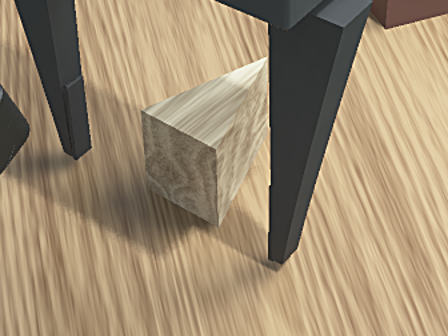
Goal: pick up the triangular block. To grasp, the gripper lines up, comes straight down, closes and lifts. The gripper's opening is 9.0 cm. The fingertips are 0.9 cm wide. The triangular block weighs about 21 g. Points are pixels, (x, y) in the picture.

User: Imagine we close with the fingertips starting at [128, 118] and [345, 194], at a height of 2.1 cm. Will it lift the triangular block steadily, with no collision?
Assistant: Yes
